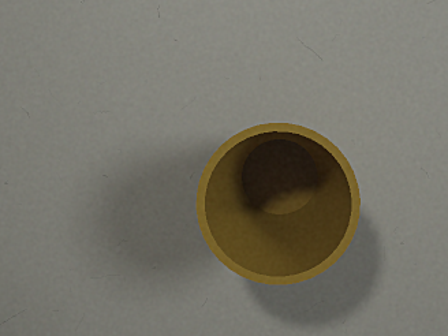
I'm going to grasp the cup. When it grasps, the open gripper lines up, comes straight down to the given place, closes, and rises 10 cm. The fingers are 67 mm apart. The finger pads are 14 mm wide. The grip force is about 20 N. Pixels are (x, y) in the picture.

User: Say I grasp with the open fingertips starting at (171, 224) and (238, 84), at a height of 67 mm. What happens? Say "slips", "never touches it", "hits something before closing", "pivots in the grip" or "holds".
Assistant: slips
